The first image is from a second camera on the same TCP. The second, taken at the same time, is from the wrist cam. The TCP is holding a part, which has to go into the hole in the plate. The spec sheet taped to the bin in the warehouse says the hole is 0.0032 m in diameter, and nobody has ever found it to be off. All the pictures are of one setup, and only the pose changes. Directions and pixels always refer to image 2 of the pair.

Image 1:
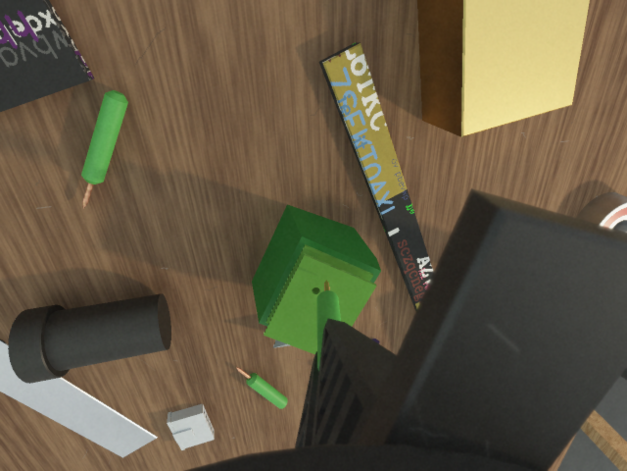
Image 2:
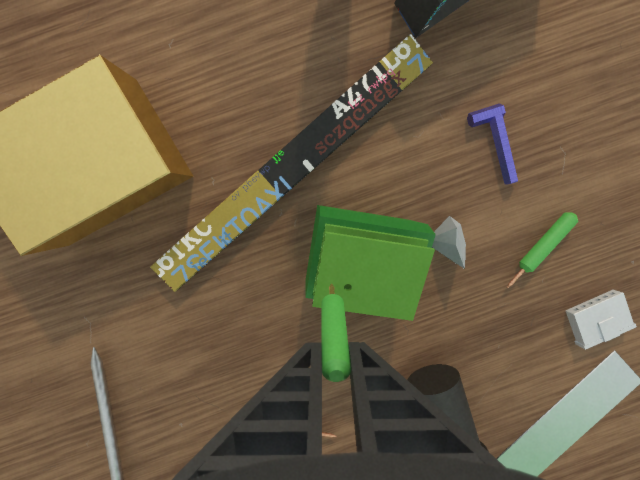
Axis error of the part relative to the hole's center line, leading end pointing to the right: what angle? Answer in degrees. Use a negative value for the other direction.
0

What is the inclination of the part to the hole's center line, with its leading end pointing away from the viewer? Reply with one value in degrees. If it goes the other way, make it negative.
0

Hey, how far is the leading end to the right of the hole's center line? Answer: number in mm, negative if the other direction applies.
-6
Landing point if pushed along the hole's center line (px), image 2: [331, 282]

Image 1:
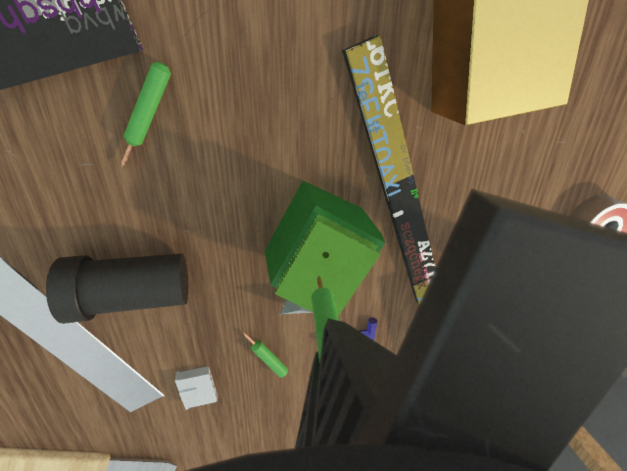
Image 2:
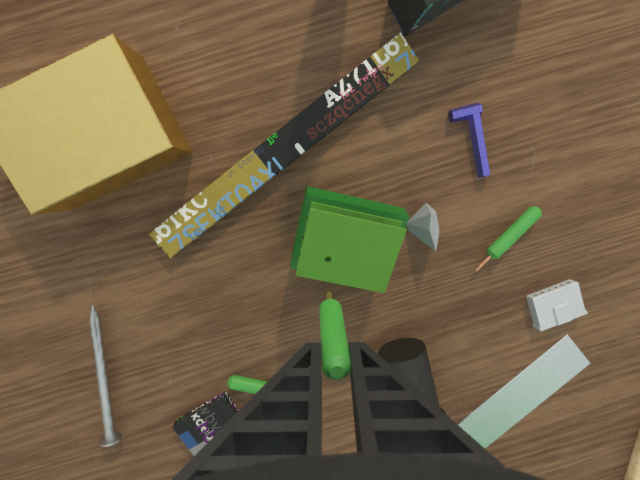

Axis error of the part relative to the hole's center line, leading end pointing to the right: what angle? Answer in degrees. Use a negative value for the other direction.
-2

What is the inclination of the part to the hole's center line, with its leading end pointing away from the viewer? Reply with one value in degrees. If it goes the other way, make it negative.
7

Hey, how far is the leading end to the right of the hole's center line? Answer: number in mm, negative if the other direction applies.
0
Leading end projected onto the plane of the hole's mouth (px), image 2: [327, 265]

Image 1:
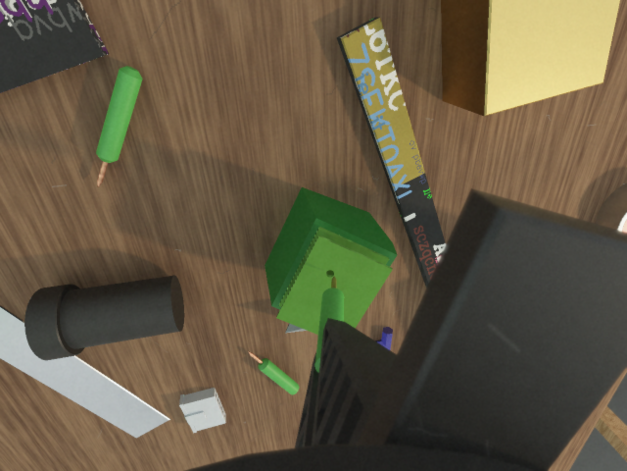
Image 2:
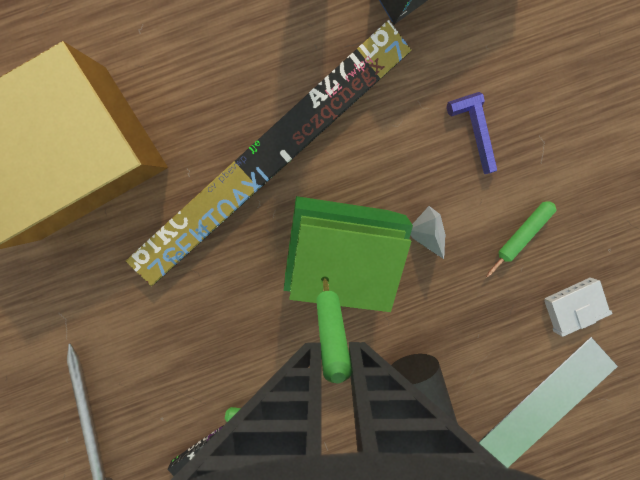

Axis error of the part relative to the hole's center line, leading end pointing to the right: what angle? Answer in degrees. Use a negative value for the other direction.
-2

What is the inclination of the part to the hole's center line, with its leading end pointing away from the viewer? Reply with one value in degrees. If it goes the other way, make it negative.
-2

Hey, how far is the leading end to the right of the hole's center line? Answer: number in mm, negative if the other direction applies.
0
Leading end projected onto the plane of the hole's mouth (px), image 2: [324, 276]
